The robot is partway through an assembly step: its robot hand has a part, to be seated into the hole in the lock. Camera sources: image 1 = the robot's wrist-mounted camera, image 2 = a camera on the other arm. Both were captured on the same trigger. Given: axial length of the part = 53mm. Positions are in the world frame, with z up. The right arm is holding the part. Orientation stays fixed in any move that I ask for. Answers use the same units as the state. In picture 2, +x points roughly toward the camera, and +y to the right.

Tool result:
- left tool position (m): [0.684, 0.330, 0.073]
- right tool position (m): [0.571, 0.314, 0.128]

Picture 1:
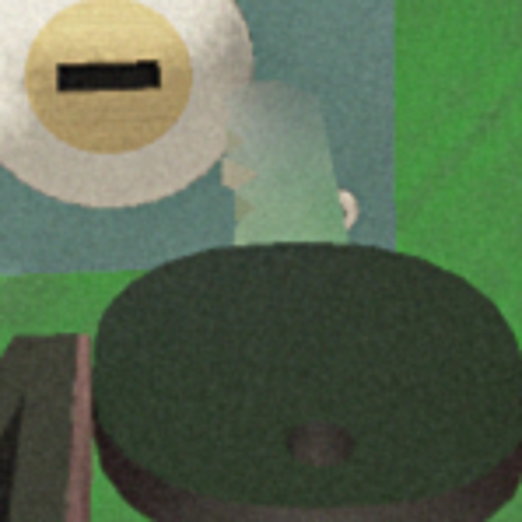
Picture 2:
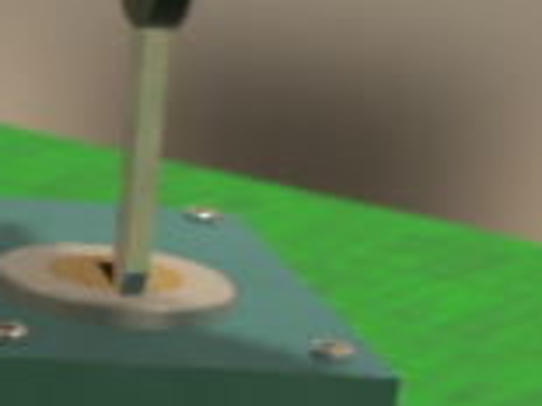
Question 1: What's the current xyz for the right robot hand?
[0.571, 0.314, 0.128]
